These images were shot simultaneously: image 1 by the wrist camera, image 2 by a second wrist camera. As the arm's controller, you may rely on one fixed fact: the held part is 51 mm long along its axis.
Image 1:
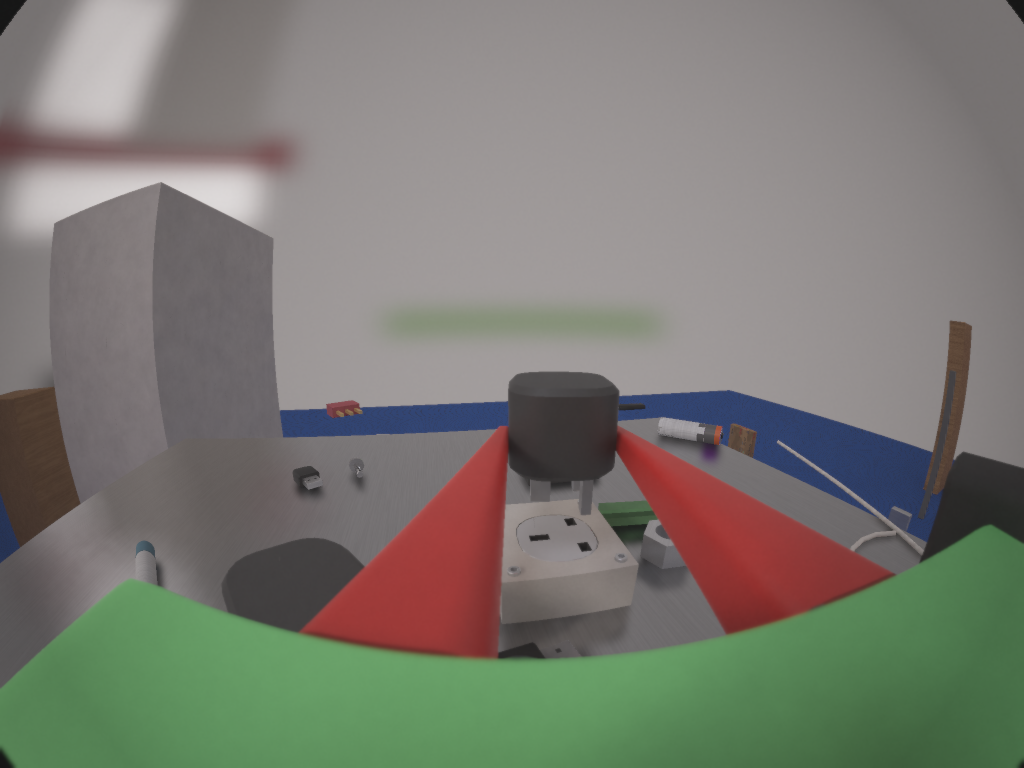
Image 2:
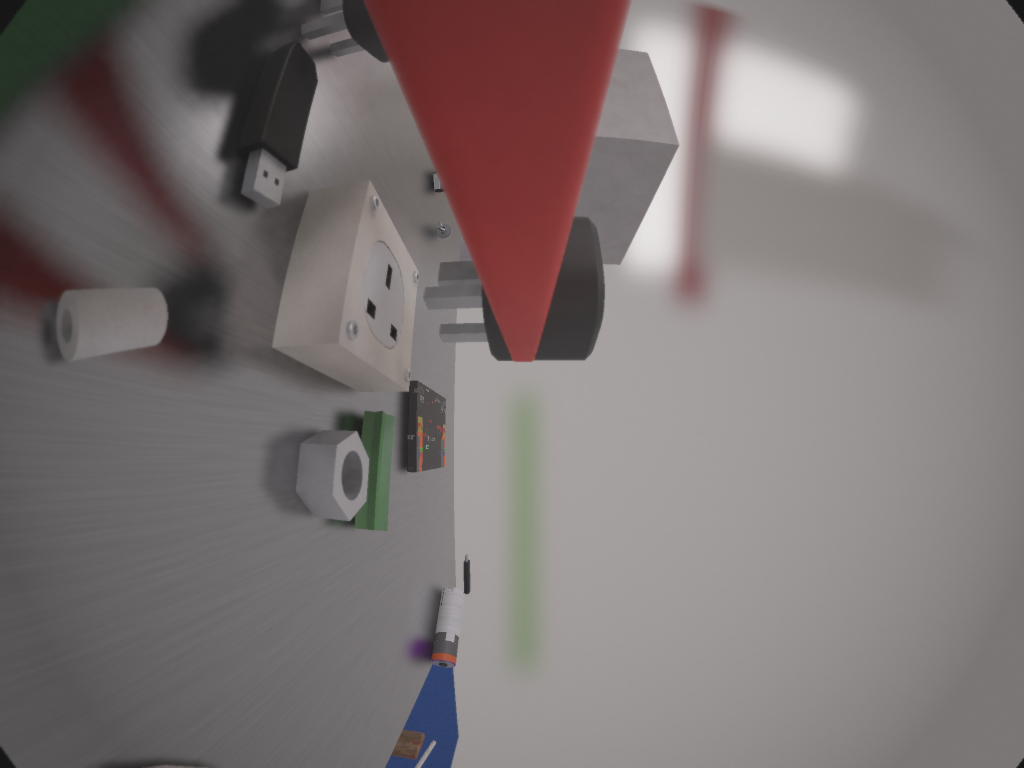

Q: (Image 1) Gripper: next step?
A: Twist the held part 9° counterclockwise, as seen from its tail end. Then push it straight in.
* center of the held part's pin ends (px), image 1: (557, 500)
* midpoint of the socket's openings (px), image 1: (556, 536)
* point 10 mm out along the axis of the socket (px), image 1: (557, 516)
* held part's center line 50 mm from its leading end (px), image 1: (561, 382)
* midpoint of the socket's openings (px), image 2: (386, 296)
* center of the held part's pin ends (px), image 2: (436, 293)
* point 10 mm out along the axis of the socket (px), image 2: (414, 294)
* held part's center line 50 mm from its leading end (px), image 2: (588, 290)
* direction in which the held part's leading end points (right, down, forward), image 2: [-1.00, 0.01, 0.03]
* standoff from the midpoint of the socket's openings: 17.8 mm
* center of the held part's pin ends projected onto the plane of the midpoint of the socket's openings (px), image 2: (386, 295)
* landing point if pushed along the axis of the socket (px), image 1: (556, 536)
